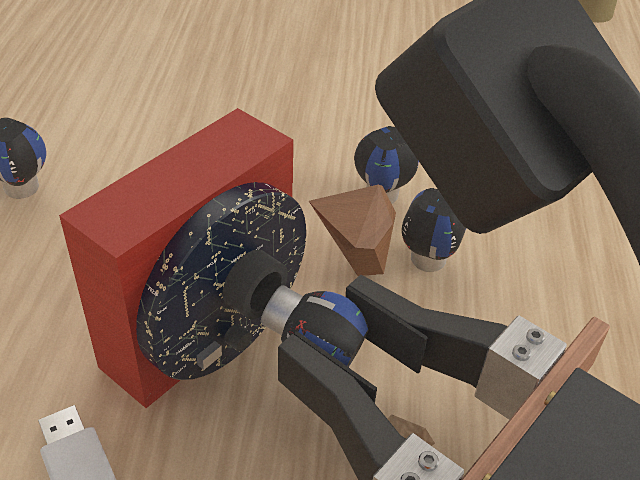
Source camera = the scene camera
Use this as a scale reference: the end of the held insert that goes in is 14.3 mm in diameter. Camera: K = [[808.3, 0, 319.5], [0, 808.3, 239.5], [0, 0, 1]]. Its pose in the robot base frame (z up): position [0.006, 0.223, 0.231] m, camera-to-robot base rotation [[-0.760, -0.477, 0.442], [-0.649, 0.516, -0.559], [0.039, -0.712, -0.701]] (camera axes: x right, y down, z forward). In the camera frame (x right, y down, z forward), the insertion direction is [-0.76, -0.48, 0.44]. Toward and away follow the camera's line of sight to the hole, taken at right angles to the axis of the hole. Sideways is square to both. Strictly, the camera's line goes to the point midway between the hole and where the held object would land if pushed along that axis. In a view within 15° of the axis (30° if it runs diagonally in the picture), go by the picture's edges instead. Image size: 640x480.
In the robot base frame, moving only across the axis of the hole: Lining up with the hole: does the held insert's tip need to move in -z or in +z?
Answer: +z

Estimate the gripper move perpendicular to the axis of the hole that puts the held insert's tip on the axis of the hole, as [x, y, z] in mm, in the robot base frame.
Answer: [0.0, 0.4, 4.7]

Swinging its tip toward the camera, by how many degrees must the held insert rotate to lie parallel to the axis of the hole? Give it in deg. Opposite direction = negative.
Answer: -16

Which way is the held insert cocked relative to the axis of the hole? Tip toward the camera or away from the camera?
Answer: Toward

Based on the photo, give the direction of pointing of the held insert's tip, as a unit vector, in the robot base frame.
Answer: [0.96, 0.22, 0.18]

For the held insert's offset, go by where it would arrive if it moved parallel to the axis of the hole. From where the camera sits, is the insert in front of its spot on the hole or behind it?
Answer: behind

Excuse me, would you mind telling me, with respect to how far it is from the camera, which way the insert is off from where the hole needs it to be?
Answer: Too far from the camera

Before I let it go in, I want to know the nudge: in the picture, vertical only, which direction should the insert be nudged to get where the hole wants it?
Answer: Up

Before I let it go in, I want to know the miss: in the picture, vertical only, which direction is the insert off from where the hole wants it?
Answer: Down

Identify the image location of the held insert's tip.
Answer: [271, 304]

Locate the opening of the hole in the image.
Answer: [266, 291]

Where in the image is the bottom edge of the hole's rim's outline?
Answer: [252, 310]

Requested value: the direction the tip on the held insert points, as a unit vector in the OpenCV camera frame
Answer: [-0.87, -0.47, 0.17]

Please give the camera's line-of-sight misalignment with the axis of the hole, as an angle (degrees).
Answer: 63°

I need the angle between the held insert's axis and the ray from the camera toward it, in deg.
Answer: 79°

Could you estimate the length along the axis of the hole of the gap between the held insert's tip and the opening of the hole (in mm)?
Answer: 2.1 mm

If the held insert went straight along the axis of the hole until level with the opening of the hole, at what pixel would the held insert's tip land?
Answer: [266, 300]

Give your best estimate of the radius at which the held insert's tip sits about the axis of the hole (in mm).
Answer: 4.7 mm
